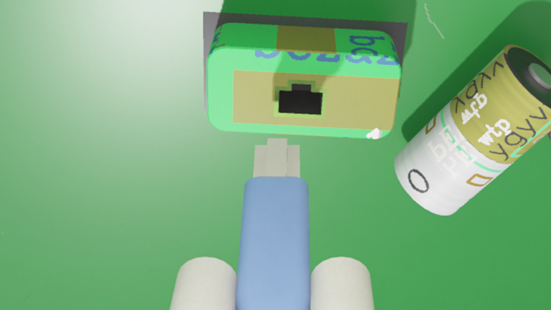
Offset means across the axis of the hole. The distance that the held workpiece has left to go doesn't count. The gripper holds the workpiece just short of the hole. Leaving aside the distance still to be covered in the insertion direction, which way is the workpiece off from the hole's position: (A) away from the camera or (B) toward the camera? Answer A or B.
A
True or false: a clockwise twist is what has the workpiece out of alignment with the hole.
False
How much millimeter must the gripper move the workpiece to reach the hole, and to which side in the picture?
5.7 mm to the right
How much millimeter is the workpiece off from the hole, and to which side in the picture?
5.7 mm to the left
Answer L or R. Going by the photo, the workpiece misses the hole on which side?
L
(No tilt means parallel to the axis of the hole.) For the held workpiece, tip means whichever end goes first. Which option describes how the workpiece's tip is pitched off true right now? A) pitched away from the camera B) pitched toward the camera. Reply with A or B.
B
